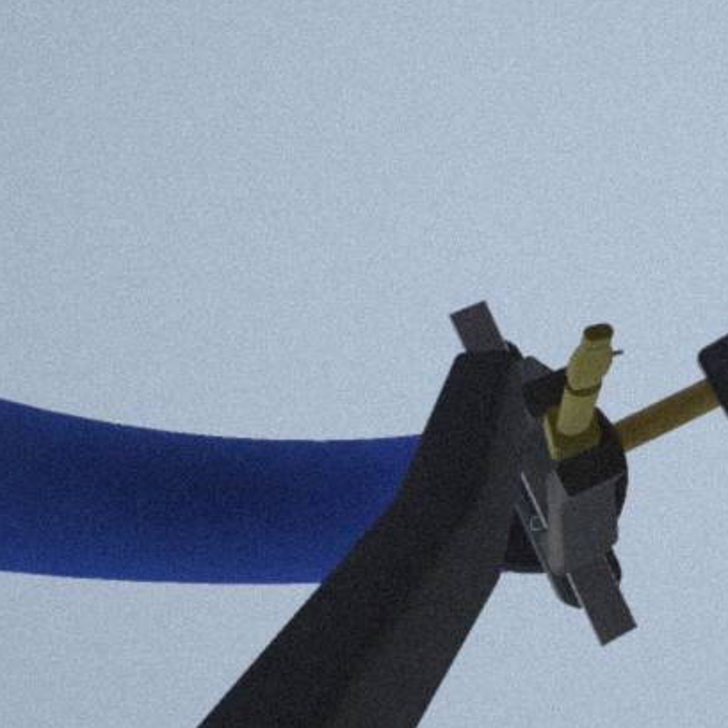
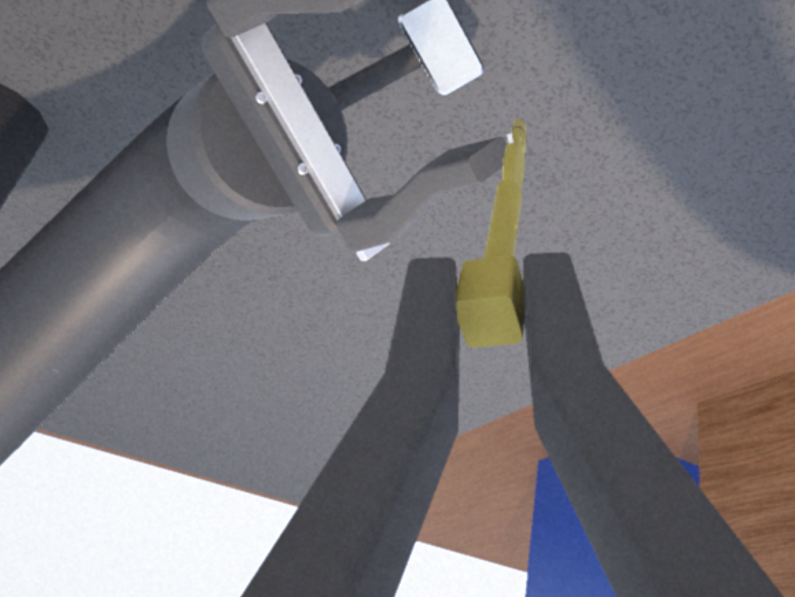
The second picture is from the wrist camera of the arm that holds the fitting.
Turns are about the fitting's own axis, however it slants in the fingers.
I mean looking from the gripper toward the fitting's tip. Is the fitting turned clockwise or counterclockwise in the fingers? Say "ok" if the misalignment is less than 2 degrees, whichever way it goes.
Counterclockwise
